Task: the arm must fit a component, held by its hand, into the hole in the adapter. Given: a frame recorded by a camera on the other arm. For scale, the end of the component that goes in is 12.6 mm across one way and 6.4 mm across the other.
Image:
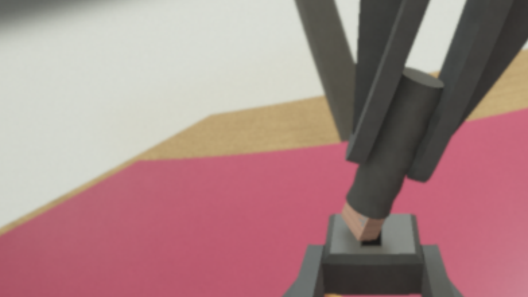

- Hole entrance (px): x=371, y=235
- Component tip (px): x=357, y=227
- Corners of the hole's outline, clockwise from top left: x=361, y=223, x=381, y=223, x=382, y=247, x=360, y=247
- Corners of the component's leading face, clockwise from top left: x=341, y=215, x=357, y=215, x=375, y=239, x=358, y=240
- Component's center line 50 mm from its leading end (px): x=417, y=86
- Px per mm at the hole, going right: 3.3
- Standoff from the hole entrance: 2.0 mm
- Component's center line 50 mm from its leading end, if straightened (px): x=355, y=77
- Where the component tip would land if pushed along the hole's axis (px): x=357, y=232
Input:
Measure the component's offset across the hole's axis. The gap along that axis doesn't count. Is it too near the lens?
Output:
No
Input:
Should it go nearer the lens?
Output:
Yes
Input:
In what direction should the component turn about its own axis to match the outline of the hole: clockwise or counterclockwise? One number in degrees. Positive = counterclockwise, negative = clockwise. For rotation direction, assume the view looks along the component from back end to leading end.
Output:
-30
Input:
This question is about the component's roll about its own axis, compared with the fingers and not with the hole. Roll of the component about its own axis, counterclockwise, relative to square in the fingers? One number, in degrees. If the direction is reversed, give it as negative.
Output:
30
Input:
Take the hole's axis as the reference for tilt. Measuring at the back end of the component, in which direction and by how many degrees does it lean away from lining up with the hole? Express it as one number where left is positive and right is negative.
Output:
-19°
